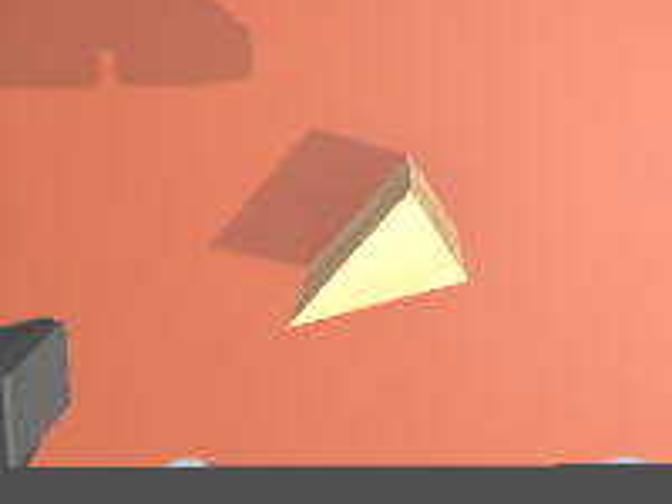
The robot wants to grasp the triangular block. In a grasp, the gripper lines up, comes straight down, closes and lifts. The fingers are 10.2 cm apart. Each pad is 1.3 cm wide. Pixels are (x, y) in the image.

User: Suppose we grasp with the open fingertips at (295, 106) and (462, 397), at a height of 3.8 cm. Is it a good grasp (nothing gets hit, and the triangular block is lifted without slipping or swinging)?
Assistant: Yes
